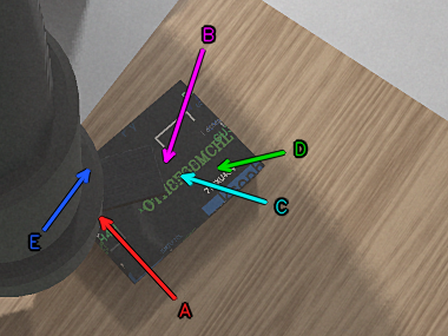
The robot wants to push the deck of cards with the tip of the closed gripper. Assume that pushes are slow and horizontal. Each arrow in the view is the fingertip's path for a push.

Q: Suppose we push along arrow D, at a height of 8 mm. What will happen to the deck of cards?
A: It slides along with almost no turn.
